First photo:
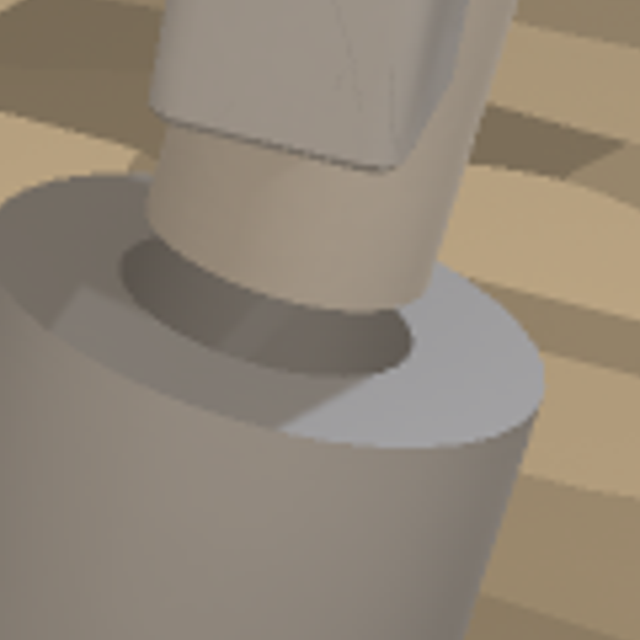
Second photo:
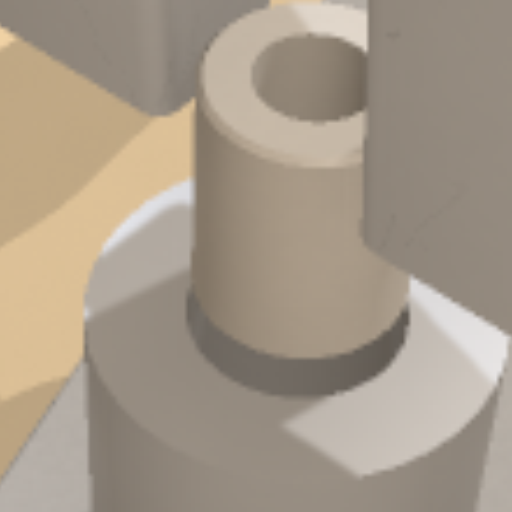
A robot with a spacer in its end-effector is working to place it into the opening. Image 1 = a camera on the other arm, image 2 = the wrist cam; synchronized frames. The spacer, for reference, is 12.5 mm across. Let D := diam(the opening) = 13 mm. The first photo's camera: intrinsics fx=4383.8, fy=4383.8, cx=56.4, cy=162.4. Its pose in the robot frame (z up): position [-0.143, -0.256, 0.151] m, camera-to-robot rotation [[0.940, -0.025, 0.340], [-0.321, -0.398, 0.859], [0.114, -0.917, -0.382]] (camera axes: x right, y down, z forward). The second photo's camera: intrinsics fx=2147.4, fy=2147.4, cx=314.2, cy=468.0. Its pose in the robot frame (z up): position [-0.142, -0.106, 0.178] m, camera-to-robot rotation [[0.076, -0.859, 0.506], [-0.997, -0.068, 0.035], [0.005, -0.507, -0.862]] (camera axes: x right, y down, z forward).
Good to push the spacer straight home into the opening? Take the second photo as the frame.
Yes. It's lined up and straight, so slide it straight in.
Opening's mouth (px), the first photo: (266, 303)
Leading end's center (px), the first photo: (287, 242)
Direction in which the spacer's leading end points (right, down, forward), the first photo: [-0.25, 0.90, 0.37]
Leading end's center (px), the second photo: (300, 275)
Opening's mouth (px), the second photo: (297, 311)
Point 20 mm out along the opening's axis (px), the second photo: (318, 49)
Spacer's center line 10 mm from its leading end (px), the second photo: (310, 147)
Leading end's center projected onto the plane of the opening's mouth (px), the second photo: (298, 310)
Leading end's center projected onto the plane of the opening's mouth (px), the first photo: (269, 303)
